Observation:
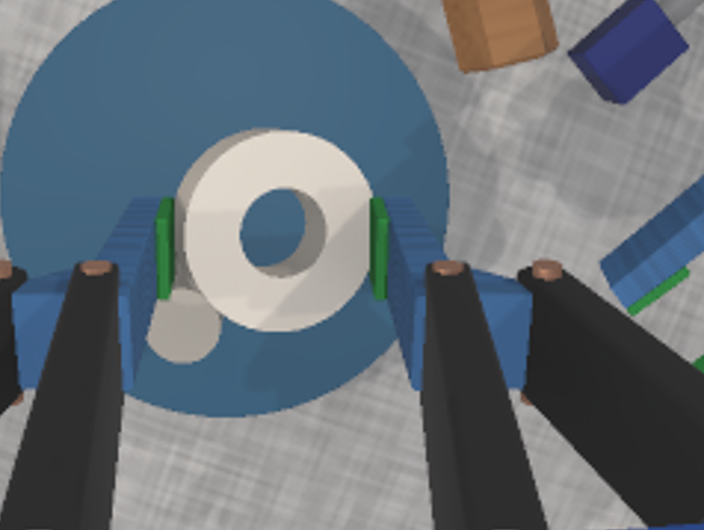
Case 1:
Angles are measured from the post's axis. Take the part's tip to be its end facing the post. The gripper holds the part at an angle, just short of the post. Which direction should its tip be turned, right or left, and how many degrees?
Right, 17 degrees
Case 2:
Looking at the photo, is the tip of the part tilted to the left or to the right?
To the left.
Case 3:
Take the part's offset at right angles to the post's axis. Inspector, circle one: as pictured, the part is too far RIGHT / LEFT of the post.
Right
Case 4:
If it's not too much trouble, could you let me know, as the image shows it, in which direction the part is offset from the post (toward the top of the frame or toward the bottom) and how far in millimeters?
Toward the top of the frame, 23.5 mm
